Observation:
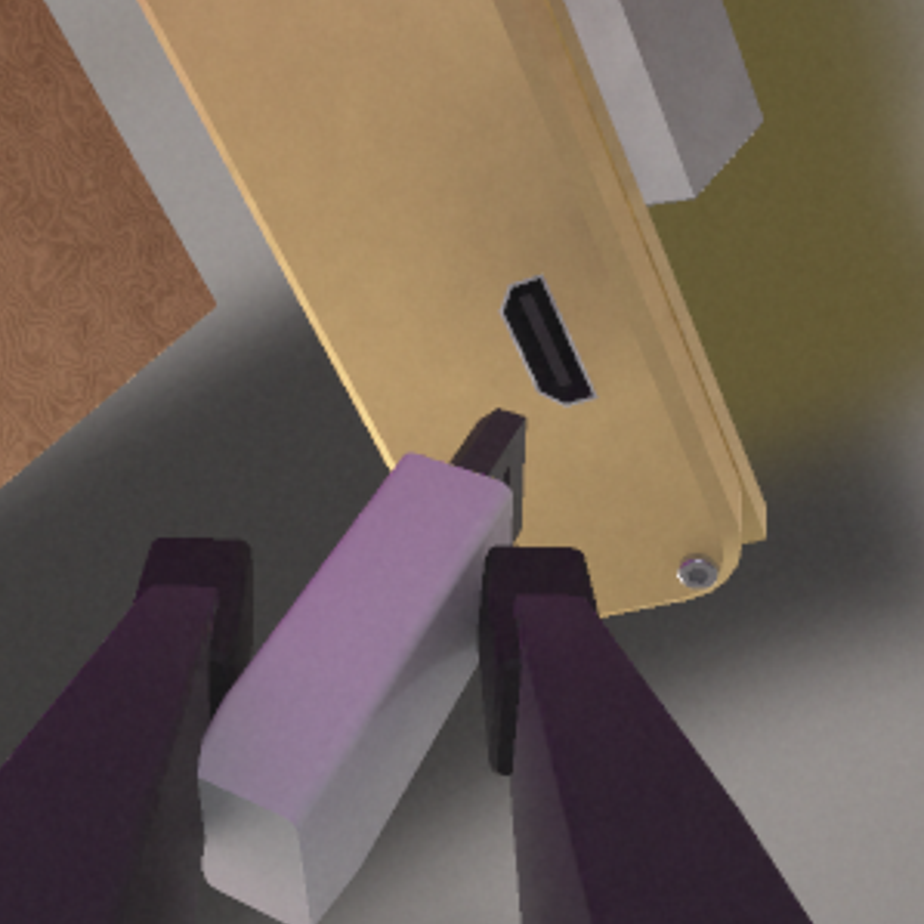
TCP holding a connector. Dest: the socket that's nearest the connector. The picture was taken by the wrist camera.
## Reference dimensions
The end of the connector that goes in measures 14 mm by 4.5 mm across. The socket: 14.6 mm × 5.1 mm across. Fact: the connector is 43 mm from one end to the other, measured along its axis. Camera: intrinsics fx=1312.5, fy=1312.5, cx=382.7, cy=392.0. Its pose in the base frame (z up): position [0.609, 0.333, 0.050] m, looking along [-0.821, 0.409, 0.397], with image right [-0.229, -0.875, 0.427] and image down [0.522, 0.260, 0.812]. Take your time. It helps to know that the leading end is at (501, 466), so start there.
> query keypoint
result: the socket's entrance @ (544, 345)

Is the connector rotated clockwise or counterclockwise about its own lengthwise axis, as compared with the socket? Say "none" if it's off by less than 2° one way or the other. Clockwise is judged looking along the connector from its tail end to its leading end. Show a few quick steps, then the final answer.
Across its leading end, its midline runs from (479, 459) to (525, 474)
Matched to the socket, that would run from (481, 468) to (523, 464)
So it's rolled about 27° clockwise
Answer: clockwise
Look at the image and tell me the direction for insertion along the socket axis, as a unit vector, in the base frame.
[-1.00, 0.00, 0.00]
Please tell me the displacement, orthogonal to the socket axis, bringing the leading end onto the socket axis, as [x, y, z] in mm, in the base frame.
[0.0, -1.2, 0.0]
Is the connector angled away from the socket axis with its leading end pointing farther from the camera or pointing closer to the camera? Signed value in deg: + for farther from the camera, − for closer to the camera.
-10
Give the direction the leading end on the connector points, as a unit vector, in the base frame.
[-0.96, -0.28, -0.01]
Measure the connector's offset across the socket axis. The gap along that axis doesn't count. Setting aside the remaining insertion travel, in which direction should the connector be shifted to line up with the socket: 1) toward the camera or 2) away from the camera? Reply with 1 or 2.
1
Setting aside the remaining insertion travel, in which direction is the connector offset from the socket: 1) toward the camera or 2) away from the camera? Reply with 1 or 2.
2
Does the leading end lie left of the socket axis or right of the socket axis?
left
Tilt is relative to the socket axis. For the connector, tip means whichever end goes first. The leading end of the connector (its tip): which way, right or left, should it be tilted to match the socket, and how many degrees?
Left, 13°
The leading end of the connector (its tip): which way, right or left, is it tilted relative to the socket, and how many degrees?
Right, 13°
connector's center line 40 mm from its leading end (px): (269, 822)
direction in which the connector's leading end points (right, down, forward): [0.46, -0.58, 0.67]
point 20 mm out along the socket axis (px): (516, 453)
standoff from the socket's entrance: 21.6 mm
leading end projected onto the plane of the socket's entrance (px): (534, 348)
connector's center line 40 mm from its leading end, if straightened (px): (406, 816)
